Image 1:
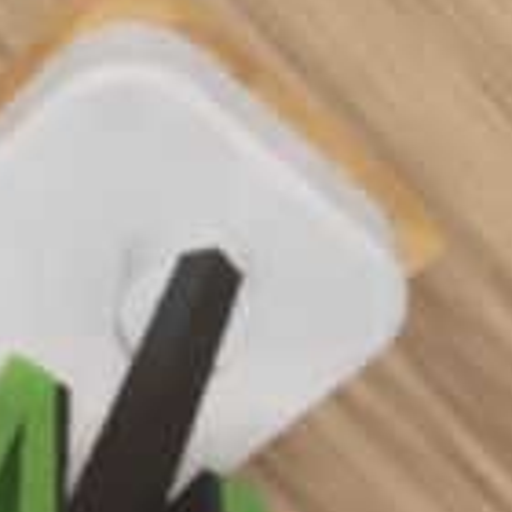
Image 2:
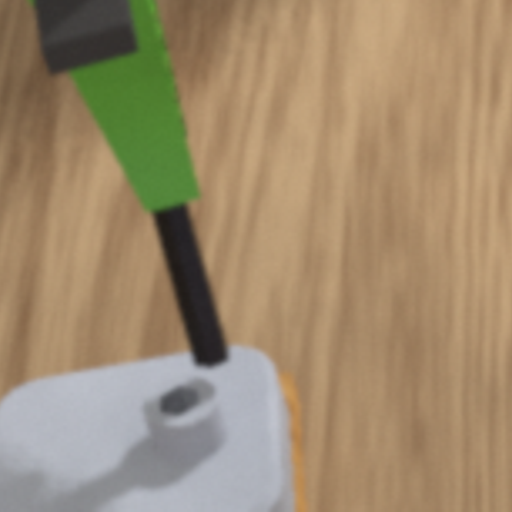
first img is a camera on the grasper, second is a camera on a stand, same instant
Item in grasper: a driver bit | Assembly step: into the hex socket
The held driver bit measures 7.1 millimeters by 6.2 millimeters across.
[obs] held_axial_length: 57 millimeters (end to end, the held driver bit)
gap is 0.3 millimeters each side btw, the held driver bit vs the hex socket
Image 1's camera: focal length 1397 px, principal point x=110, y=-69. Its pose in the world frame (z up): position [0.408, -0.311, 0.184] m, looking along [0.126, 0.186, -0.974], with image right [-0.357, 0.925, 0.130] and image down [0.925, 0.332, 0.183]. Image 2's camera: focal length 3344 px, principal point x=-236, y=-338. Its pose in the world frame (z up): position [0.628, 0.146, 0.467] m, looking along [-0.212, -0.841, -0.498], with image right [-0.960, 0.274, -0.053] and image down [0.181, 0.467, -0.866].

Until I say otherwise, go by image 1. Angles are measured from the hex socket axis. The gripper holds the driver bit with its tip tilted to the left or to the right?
The tip is tilted to the right.
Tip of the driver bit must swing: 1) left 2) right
1
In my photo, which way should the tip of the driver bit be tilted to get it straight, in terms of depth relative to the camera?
Toward the camera
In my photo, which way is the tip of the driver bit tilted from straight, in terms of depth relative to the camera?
Away from the camera
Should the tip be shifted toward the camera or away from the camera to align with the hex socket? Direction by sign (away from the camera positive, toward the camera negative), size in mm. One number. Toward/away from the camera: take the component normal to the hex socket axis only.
7.9
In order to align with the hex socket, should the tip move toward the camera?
No
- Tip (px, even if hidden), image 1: x=208, y=278
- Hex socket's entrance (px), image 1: x=187, y=321
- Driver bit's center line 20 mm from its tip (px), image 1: x=165, y=386
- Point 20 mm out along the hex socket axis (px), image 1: x=188, y=469
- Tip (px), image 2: x=212, y=360
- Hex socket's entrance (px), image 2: x=179, y=400
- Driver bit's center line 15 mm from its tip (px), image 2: x=191, y=284
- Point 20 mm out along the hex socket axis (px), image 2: x=150, y=316
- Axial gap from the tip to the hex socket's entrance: 4.1 mm
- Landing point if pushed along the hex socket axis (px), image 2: x=218, y=377
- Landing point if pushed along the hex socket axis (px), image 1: x=207, y=252
